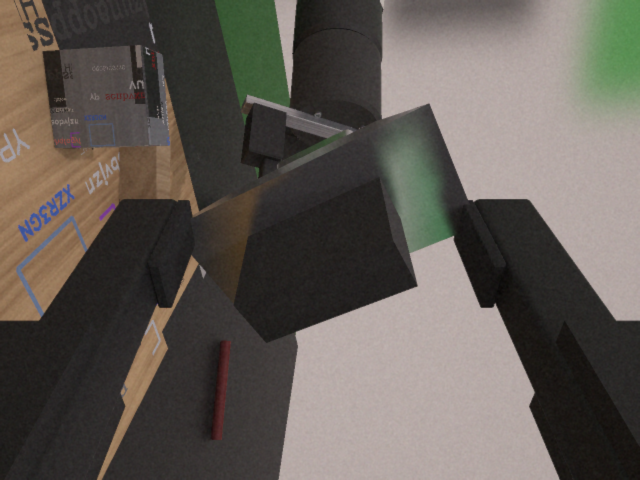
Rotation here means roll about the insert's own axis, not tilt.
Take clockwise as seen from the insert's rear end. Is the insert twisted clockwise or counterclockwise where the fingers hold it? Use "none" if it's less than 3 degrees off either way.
counterclockwise

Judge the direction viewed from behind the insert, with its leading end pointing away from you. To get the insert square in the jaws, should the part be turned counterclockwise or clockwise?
clockwise

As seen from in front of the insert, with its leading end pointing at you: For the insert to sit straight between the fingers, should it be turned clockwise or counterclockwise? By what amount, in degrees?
28 degrees counterclockwise
